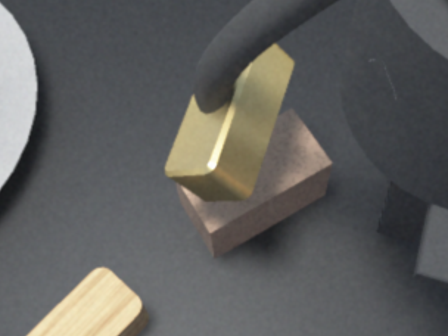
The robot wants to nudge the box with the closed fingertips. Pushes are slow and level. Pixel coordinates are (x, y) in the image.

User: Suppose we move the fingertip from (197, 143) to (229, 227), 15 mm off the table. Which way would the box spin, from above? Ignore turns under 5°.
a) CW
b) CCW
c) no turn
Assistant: b
